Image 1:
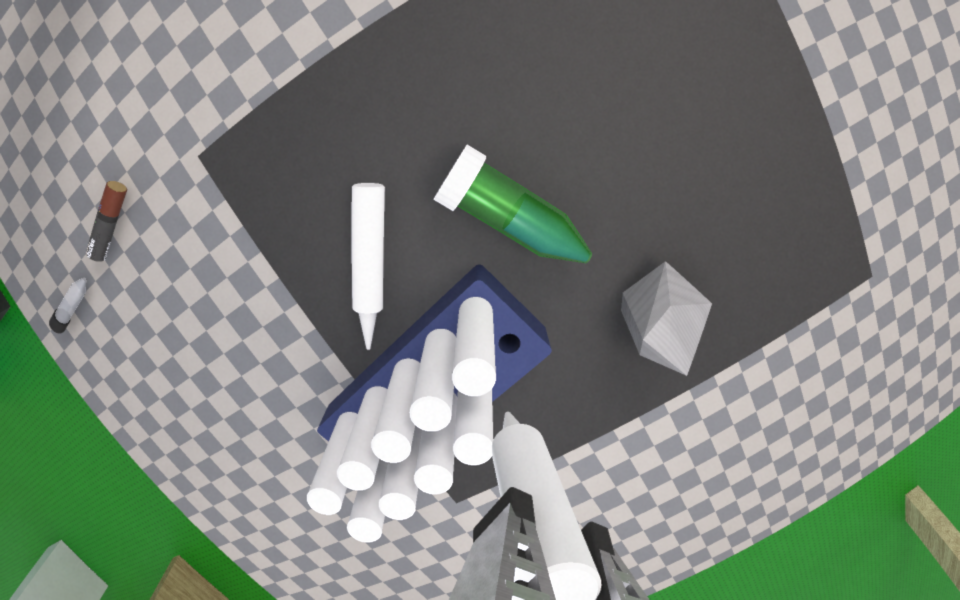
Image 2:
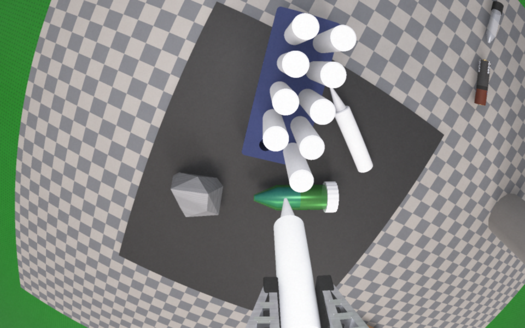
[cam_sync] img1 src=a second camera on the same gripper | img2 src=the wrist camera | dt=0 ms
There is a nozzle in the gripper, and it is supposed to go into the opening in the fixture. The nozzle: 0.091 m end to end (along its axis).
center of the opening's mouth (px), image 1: (509,343)
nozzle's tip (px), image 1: (507,414)
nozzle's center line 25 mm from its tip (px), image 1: (517,447)
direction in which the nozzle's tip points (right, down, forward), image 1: [-0.08, -0.22, 0.97]
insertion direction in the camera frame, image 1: [0.00, -0.36, 0.93]
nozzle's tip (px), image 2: (285,199)
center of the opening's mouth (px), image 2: (265,144)
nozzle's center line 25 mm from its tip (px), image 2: (288,226)
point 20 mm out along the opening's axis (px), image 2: (265,151)
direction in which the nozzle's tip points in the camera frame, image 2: [-0.01, -0.50, 0.87]
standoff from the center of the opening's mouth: 86.6 mm
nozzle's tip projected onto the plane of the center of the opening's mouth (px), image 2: (278,154)
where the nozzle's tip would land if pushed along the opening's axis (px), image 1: (500,318)
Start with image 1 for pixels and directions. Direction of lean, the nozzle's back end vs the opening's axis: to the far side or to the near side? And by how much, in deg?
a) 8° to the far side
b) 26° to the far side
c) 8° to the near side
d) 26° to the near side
c
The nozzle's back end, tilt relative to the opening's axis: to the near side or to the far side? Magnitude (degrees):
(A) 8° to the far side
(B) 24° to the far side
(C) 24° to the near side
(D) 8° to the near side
D
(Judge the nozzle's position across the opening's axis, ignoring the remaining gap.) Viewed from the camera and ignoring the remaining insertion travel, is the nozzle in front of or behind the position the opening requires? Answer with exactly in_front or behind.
in_front
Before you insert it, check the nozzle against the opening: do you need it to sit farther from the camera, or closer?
Farther
